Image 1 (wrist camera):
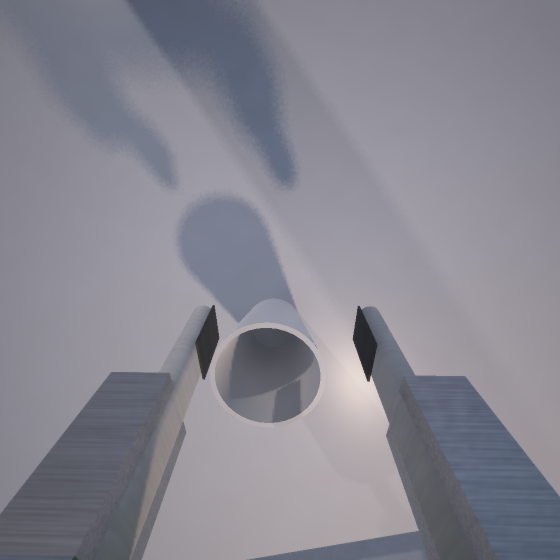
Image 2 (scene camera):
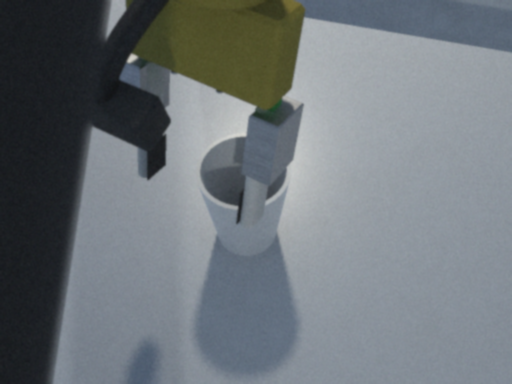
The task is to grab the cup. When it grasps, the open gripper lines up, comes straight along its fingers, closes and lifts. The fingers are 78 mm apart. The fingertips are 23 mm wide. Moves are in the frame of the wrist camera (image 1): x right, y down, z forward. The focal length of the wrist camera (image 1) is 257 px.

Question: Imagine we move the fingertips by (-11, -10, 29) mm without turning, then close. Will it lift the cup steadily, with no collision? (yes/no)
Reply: no

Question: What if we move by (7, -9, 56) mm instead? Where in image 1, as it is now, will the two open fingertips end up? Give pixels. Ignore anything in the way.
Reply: (244, 298) and (343, 299)

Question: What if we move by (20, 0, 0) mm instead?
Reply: (252, 321) and (390, 322)

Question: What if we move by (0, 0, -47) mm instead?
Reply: (188, 341) and (390, 343)
